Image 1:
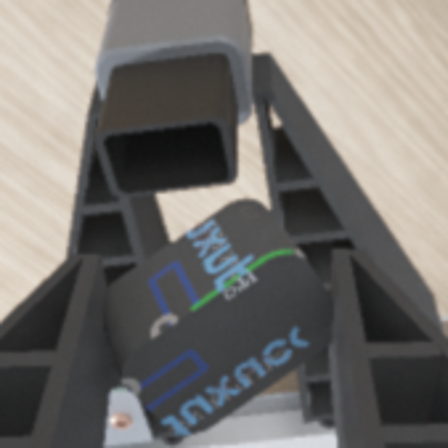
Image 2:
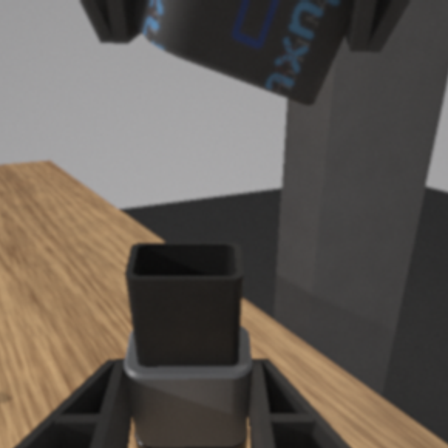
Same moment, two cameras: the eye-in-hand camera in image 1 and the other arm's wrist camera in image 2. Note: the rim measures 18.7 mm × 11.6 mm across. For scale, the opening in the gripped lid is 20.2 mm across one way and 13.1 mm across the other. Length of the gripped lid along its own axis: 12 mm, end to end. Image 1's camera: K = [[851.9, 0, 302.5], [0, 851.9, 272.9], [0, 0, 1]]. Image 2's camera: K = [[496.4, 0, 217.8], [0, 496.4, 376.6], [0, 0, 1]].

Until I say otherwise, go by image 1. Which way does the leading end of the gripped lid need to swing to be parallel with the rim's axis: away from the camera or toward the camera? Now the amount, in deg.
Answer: toward, 9°
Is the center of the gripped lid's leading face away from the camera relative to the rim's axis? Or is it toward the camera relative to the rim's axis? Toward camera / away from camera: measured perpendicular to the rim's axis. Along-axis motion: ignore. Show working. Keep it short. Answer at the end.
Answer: Image 1: leading end at (202,285), rim at (167,159)
Image 2: leading end at (224,64), rim at (185,259)
Let g be the gap along the axis, d the offset away from image 1's camera, and s the offset to the right in image 1
s ≈ 5.7 mm
In image 1 it looks 14.1 mm out along the axis: 0.57 g + 0.82 d - 0.03 s = 14.1
In image 2 it looks 23.8 mm out along the axis: 0.87 g - 0.48 d - 0.16 s = 23.8
Solving: g = 27.5 mm, d = -1.7 mm
=> toward
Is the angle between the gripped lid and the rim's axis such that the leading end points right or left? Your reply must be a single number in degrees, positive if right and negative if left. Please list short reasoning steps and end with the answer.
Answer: Leading end at (202,285)
10 mm back along its center line: (230,337)
If it were straight, that would be at (199,348)
The difference has a component of 30.0 px right
At about 9.29 px/mm, that's 30.0 / 9.29 = 3.2 mm
Its back end leans asin(3.2 / 10) = 19° that way, so its leading end points left
=> -19
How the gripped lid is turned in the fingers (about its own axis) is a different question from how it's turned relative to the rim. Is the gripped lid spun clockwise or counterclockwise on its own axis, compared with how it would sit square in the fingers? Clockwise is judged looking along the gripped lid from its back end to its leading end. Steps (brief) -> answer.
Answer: Across its leading end, its midline runs from (122,341) to (282,229)
Square in the fingers, that would run from (105,308) to (293,264)
So it's rolled about 28° counterclockwise
=> counterclockwise
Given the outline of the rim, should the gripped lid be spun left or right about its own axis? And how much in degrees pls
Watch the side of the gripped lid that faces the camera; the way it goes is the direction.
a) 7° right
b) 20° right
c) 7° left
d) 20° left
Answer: b
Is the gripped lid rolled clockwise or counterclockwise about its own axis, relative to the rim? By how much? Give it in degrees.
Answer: counterclockwise, 20°
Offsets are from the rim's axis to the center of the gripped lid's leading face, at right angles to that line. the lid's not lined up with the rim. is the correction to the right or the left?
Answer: to the left
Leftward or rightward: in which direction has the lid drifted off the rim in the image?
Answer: Rightward
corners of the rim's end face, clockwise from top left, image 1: (91,132), (226,115), (240,184), (113,199)
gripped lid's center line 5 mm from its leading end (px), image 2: (239,18)
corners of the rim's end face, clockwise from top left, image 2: (131,242), (240,242), (243,279), (123,279)
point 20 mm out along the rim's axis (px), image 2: (179,128)
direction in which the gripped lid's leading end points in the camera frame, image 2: [-0.36, 0.72, 0.60]
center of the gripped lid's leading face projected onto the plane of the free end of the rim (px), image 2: (221,259)
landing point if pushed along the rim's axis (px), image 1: (209,152)
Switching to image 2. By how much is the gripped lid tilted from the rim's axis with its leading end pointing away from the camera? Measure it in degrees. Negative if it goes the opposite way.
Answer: -3
